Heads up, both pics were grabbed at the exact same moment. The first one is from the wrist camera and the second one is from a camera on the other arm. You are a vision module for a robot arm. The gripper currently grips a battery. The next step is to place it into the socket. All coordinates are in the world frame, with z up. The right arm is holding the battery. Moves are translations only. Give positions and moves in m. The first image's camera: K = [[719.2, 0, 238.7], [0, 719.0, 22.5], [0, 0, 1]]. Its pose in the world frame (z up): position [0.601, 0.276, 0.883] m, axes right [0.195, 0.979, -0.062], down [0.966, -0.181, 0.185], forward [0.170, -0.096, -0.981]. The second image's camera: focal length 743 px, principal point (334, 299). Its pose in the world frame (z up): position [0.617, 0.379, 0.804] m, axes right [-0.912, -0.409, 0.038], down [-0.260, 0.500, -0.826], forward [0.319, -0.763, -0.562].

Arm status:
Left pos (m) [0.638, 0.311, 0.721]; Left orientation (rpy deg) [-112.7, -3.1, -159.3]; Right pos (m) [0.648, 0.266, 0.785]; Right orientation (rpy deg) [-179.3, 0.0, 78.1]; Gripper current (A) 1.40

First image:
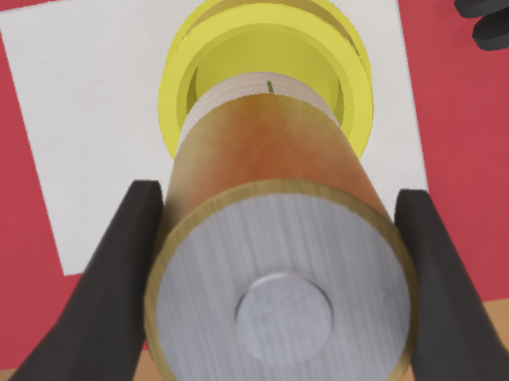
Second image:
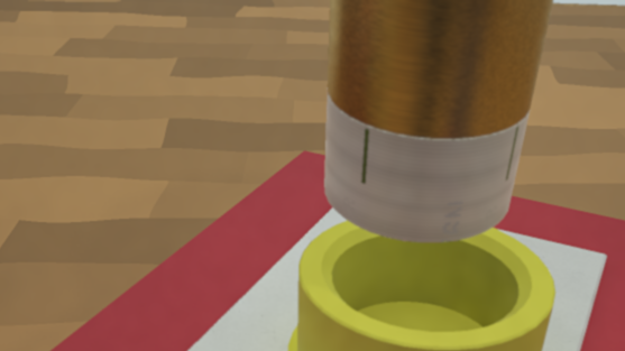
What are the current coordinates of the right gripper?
[0.648, 0.266, 0.785]
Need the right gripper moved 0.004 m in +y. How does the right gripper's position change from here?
[0.000, 0.004, 0.000]
